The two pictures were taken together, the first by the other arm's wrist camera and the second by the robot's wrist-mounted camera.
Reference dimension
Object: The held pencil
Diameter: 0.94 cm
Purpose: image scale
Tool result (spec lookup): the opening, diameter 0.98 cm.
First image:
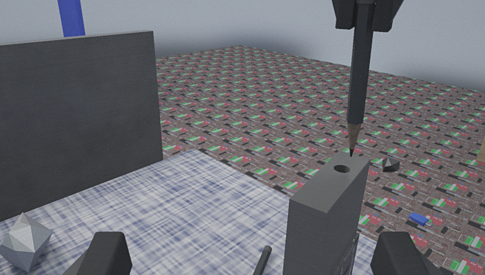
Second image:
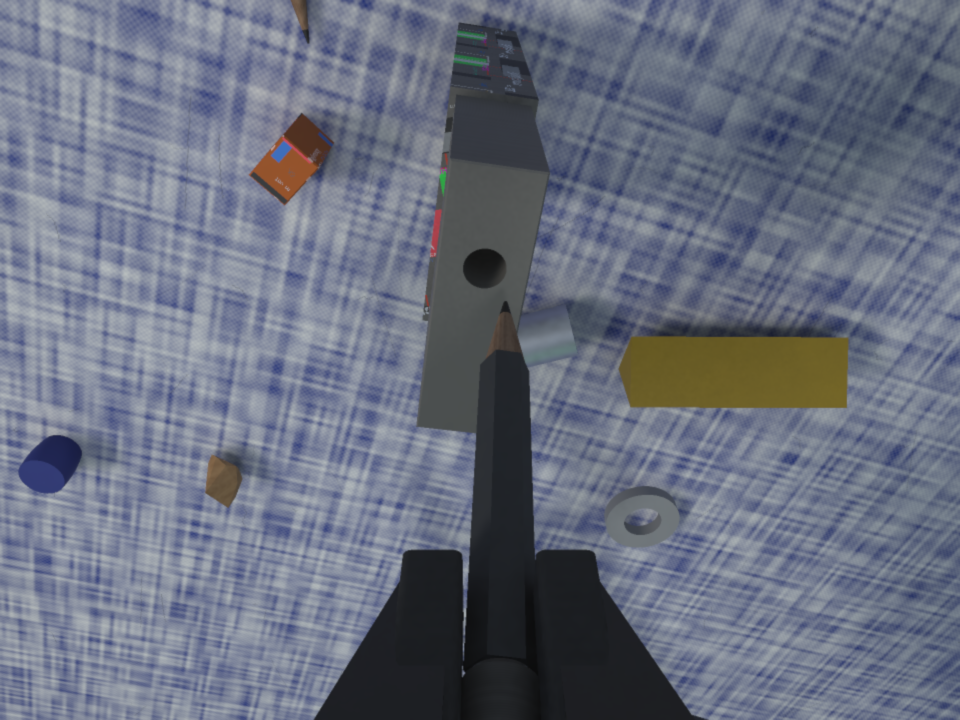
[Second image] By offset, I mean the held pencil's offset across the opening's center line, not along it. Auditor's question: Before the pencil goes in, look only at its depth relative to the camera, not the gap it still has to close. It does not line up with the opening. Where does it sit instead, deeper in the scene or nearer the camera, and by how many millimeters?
Deeper in the scene, 3.2 mm

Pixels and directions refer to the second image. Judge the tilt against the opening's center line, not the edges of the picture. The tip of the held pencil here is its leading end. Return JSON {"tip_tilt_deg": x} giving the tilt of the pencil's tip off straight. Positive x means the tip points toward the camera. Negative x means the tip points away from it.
{"tip_tilt_deg": 5}

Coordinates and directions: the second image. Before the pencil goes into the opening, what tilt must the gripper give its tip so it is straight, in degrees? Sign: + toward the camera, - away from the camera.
-5°

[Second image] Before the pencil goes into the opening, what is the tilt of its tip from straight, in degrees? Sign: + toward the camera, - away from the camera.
+5°

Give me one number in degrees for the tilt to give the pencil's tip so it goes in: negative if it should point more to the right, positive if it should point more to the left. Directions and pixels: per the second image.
+3°

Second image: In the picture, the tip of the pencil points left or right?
right

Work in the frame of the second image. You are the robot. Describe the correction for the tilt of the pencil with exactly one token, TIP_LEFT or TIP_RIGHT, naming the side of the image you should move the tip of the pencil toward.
TIP_LEFT

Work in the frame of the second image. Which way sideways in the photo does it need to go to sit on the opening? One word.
left

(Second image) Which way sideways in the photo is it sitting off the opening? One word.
right
